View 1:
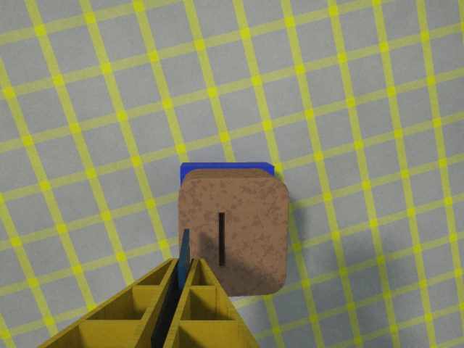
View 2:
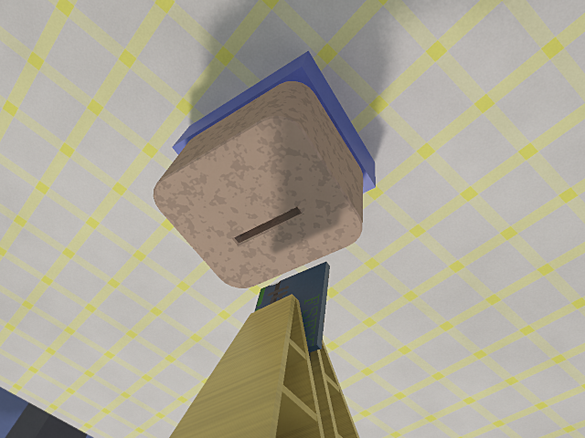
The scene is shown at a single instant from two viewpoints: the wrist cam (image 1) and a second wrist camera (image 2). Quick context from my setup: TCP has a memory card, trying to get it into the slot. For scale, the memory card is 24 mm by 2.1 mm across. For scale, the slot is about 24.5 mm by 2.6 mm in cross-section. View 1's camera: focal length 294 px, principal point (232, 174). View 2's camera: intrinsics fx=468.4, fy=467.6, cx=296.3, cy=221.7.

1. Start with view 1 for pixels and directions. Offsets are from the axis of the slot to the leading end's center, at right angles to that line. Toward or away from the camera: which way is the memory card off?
Away from the camera
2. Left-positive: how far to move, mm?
-14.6 mm
